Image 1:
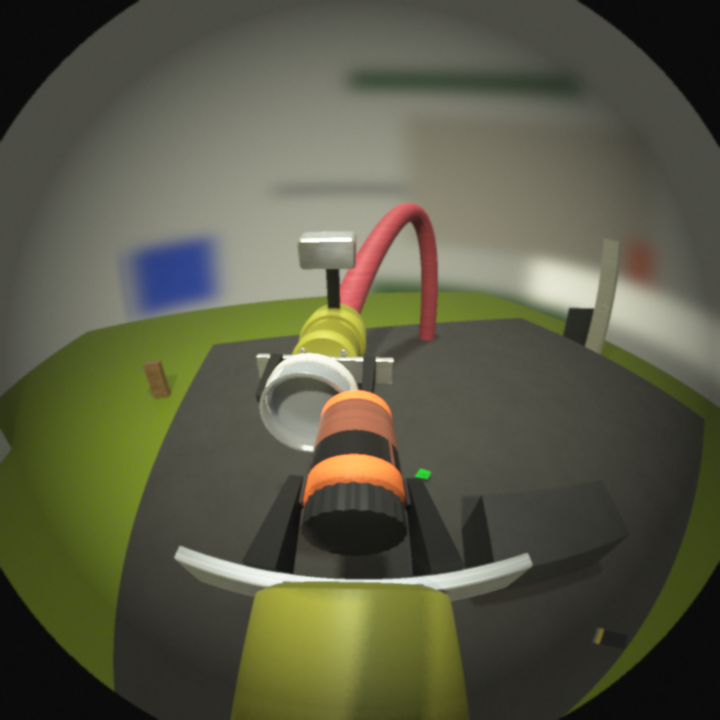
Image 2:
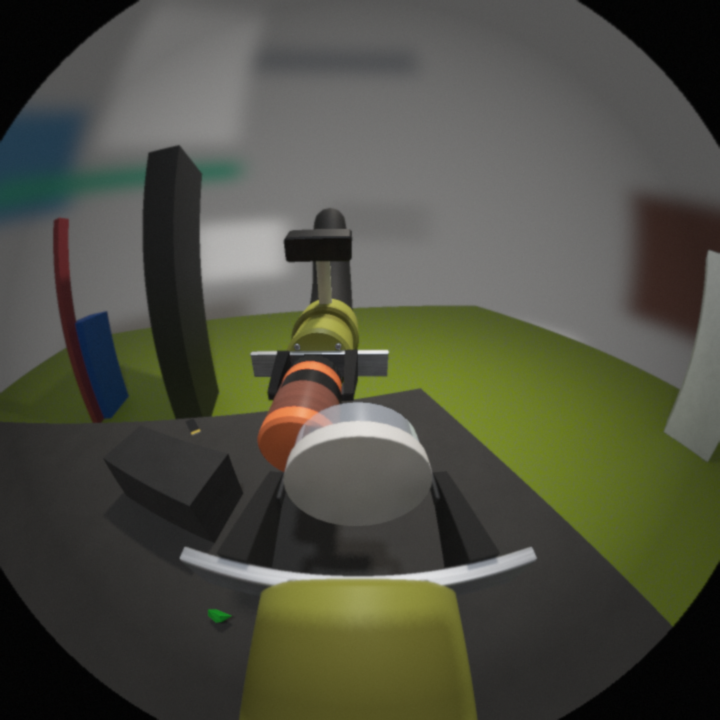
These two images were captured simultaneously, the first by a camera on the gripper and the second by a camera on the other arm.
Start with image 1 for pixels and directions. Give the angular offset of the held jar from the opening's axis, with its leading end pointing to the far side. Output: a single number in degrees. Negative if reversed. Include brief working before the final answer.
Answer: If it were straight, the held jar would be seen about 36° from end-on
It's seen about 36° from end-on
Its back end leans 36 - 36 = 0°
Answer: 0
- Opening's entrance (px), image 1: (306, 416)
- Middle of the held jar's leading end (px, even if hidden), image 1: (356, 419)
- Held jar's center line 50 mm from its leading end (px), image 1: (355, 484)
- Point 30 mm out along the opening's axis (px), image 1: (296, 450)
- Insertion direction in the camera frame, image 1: [0.01, -0.38, 0.93]
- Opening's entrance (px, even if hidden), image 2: (357, 452)
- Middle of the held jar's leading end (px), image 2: (296, 451)
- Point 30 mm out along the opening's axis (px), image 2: (356, 416)
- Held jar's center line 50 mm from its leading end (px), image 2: (309, 398)
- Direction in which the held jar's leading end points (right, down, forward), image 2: [0.03, 0.39, -0.92]
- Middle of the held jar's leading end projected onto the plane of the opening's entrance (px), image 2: (296, 451)
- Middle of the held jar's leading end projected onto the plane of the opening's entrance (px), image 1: (356, 418)
